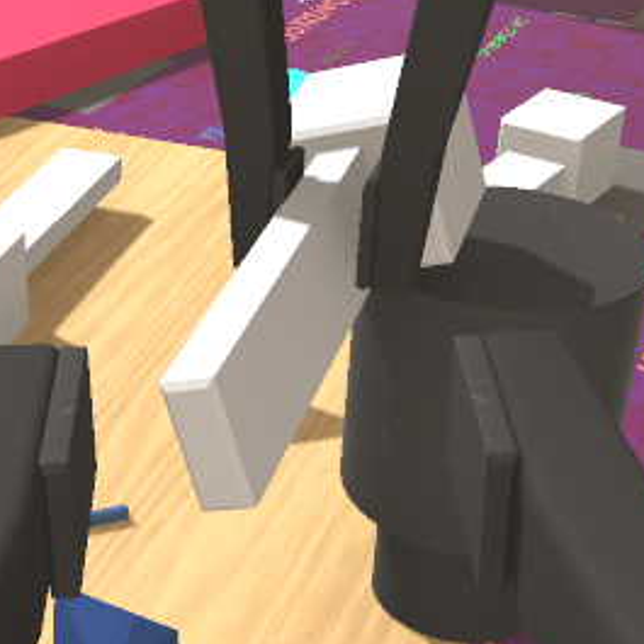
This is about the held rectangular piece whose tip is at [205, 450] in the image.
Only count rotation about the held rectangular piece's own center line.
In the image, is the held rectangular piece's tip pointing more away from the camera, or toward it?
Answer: Toward
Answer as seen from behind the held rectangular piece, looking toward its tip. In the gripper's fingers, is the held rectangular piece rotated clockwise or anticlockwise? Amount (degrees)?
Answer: Clockwise, 19°
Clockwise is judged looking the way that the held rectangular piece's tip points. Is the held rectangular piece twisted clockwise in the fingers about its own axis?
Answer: Yes
